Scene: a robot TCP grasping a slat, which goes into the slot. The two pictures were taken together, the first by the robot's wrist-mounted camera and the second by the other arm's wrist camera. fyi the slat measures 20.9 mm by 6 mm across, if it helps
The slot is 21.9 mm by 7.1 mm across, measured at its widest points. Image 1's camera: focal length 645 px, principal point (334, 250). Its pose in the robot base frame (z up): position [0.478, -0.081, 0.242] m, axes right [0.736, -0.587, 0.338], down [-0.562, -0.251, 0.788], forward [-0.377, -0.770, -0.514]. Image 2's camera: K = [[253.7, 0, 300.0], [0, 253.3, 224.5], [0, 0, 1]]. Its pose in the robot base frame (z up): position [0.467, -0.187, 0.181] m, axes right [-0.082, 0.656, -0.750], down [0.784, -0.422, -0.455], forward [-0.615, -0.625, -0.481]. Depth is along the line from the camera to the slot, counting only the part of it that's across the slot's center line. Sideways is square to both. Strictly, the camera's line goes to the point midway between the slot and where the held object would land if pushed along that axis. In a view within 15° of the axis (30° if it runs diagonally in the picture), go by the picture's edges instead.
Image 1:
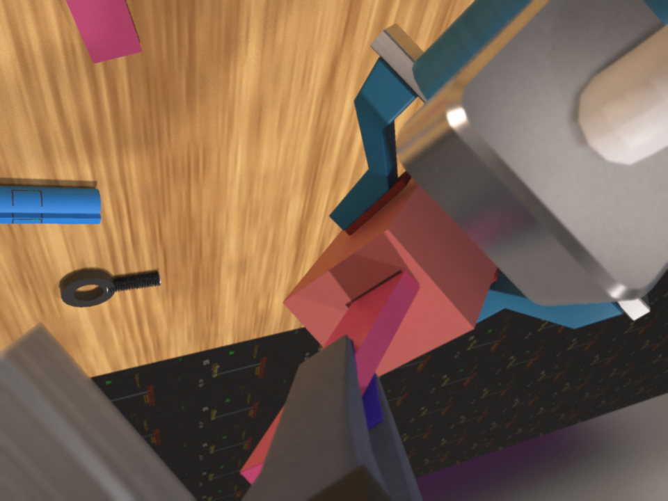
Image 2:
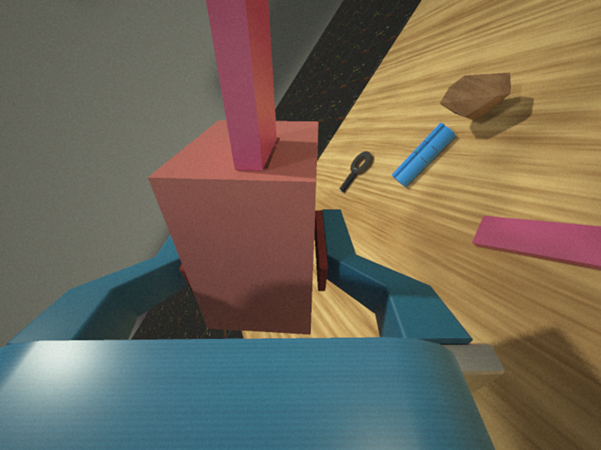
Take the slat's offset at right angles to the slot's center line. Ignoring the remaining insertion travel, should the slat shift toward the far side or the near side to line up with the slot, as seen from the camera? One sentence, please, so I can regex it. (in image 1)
It should shift toward the far side.

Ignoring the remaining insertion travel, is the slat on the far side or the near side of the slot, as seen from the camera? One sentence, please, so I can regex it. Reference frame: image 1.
It is on the near side.

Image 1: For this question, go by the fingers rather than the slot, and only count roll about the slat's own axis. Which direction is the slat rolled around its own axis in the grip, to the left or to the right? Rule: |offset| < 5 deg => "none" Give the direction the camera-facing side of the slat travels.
left

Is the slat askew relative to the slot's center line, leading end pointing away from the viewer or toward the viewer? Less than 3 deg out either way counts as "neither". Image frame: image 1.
neither

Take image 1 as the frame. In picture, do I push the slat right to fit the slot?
No
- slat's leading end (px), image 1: (385, 294)
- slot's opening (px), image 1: (380, 297)
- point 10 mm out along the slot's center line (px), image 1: (367, 318)
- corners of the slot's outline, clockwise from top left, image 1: (345, 304), (400, 269), (417, 289), (361, 322)
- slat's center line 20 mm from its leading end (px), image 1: (358, 339)
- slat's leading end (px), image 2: (258, 153)
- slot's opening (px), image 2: (260, 150)
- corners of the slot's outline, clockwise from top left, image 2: (256, 137), (280, 137), (267, 169), (235, 168)
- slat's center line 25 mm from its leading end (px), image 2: (244, 23)
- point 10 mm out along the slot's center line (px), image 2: (256, 108)
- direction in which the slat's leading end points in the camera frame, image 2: [0.01, 0.81, 0.59]
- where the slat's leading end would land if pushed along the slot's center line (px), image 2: (258, 153)
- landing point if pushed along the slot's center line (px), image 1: (385, 294)
